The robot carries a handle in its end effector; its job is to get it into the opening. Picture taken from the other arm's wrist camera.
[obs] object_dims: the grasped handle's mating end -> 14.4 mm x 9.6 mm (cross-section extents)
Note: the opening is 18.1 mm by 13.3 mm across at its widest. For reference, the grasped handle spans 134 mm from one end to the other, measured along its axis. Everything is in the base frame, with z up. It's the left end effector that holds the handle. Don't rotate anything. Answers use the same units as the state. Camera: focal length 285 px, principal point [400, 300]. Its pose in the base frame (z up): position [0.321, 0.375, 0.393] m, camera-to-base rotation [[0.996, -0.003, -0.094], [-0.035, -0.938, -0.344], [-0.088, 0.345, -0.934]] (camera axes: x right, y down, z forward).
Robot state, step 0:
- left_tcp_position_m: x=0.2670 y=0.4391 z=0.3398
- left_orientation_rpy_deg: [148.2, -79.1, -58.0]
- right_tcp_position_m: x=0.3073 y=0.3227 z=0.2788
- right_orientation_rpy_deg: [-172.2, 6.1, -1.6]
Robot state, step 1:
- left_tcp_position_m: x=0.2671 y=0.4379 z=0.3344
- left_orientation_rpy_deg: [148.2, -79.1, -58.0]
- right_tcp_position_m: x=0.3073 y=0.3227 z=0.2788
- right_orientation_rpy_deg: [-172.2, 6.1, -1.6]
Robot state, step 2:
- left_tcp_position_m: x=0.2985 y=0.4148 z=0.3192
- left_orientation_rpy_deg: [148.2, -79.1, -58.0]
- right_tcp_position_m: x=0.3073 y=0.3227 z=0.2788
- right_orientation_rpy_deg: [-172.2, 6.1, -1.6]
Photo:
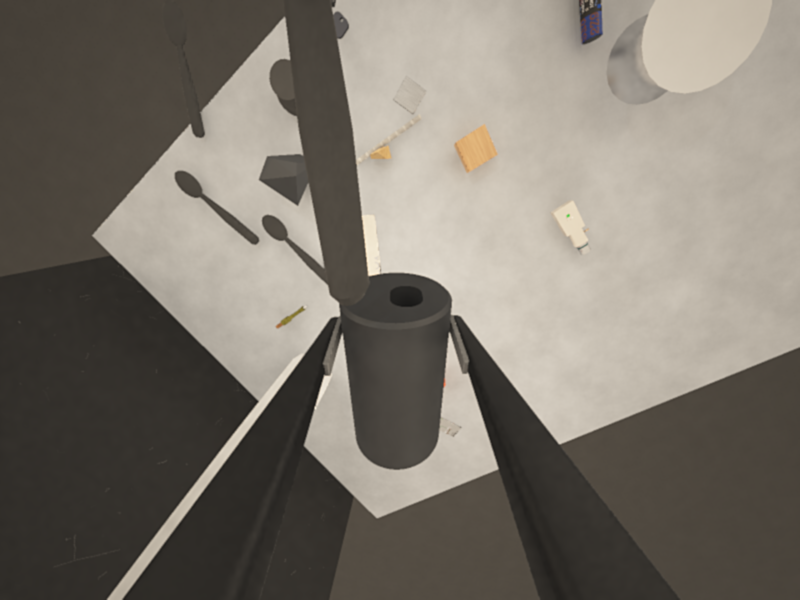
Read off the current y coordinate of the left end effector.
0.4148 m
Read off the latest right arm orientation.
[-172.2, 6.1, -1.6]
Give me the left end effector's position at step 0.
x=0.2670 y=0.4391 z=0.3398
